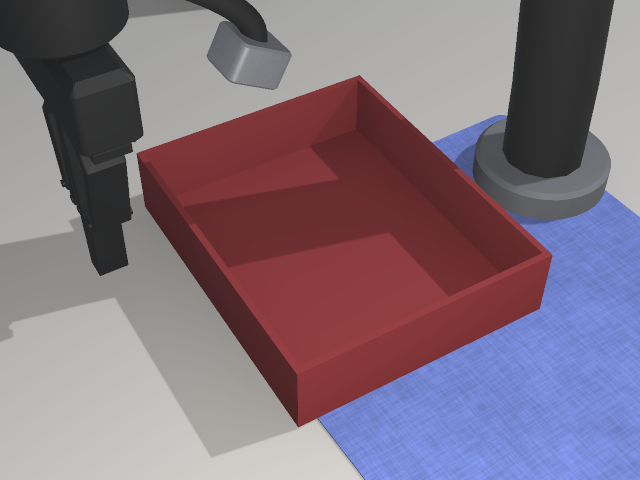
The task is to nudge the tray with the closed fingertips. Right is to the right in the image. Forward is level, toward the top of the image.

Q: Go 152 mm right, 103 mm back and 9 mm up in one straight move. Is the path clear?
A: No.
